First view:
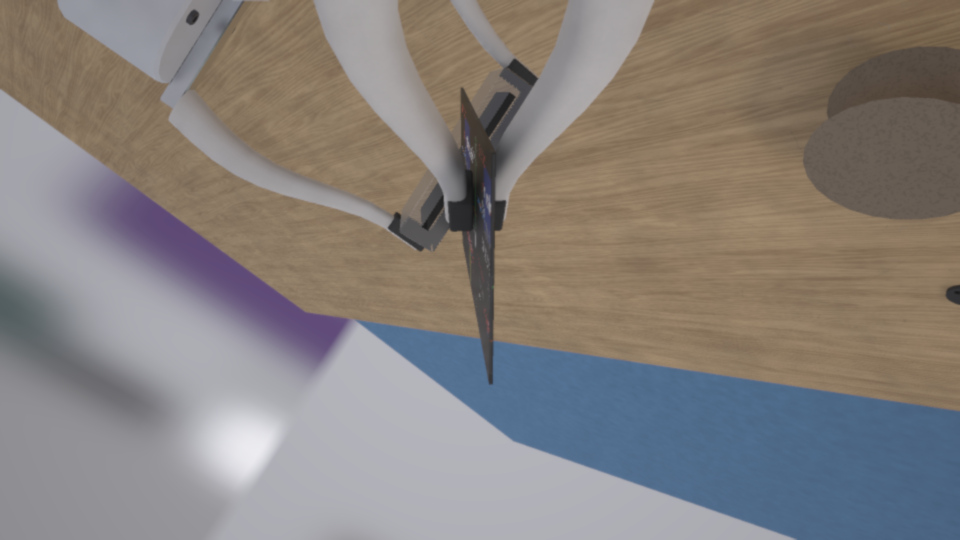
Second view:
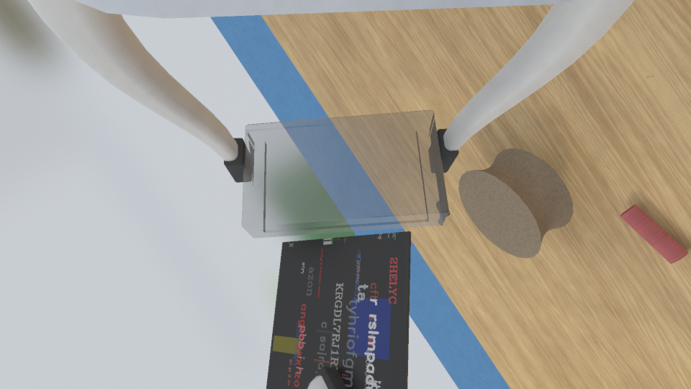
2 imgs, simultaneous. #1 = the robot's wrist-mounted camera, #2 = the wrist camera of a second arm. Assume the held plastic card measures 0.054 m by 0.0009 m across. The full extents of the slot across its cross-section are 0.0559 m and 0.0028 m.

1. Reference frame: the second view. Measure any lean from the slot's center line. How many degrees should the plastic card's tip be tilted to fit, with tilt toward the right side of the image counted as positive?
-7°
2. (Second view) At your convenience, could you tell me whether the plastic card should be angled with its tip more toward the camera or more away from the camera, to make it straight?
Away
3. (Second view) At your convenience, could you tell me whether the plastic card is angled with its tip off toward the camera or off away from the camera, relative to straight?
Toward
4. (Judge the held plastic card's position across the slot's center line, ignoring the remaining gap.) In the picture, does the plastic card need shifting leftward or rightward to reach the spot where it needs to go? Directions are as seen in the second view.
It needs shifting rightward.
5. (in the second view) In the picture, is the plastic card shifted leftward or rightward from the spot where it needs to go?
It's shifted leftward.
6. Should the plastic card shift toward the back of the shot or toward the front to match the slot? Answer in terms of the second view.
Toward the back
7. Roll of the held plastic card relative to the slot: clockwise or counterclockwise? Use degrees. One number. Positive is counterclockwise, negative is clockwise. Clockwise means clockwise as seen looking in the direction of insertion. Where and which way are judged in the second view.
35
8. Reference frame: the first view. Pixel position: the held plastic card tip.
(462, 168)
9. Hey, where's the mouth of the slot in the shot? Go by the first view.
(467, 163)
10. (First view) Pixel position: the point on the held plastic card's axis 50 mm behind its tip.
(476, 220)
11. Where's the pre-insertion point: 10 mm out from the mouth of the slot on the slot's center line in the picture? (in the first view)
(470, 167)
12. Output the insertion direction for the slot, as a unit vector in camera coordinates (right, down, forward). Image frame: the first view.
[-0.10, -0.30, 0.95]
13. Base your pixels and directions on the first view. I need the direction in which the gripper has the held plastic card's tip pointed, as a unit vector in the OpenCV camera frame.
[-0.09, -0.44, 0.89]
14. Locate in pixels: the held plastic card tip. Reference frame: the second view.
(339, 237)
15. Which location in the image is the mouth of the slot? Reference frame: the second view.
(345, 226)
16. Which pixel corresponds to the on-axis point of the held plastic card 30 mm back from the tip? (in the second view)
(332, 331)
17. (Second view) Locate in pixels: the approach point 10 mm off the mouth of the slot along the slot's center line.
(347, 255)
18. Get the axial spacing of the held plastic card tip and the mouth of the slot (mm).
4.1 mm
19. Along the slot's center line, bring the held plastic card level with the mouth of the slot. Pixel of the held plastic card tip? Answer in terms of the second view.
(338, 225)
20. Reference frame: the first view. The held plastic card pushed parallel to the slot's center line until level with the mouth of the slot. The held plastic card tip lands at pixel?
(461, 167)
